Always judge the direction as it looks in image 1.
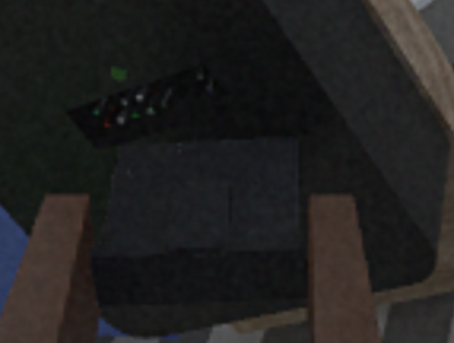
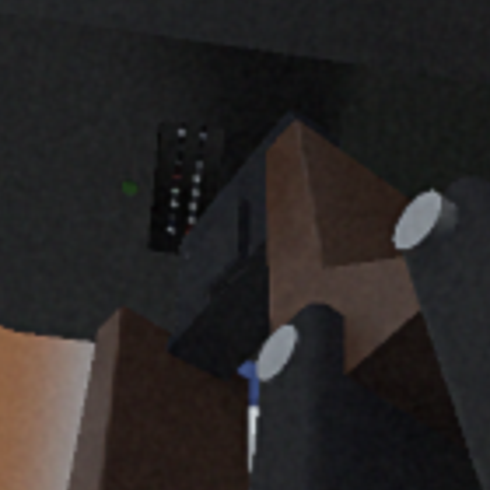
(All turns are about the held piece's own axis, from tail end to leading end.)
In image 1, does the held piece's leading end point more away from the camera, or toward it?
Away
